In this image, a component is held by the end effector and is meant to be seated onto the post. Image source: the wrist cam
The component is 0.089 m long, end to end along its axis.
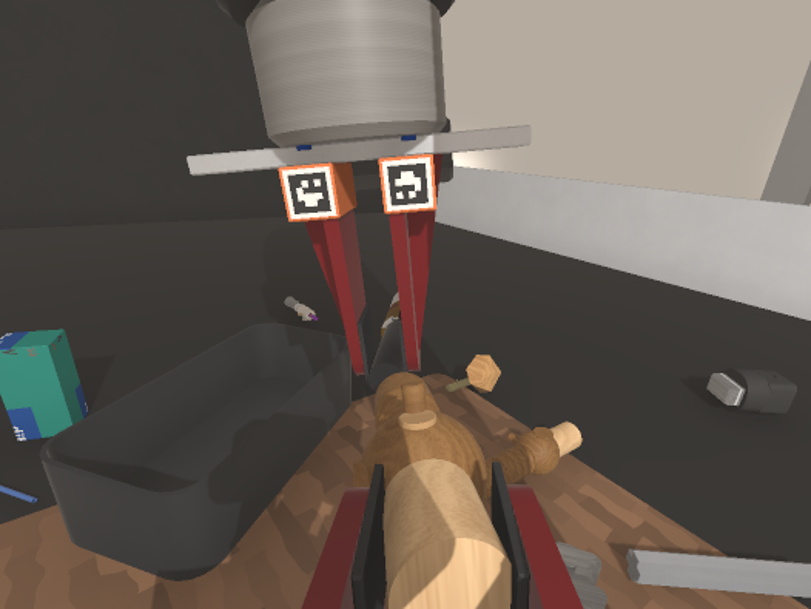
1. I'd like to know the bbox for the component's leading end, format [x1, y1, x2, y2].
[374, 372, 430, 425]
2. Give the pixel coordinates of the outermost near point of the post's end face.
(388, 363)
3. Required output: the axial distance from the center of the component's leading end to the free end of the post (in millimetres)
14.4 mm
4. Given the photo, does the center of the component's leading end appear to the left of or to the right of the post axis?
right
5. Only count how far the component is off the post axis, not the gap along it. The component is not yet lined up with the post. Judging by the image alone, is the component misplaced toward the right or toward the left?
Toward the right
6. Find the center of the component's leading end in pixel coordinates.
(402, 399)
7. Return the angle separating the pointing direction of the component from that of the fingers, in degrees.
12°
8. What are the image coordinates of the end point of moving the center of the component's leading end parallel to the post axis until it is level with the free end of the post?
(405, 382)
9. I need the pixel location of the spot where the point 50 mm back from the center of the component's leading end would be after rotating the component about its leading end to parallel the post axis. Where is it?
(389, 493)
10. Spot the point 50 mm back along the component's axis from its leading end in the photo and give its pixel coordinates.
(420, 467)
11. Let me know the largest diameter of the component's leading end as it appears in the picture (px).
56 px
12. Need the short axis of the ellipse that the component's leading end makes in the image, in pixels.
53 px
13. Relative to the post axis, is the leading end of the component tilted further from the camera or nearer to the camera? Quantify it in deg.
further, 9°
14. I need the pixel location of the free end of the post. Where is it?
(385, 379)
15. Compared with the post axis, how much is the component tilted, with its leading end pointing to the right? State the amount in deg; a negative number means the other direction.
-7
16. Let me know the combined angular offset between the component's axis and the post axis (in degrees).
12°
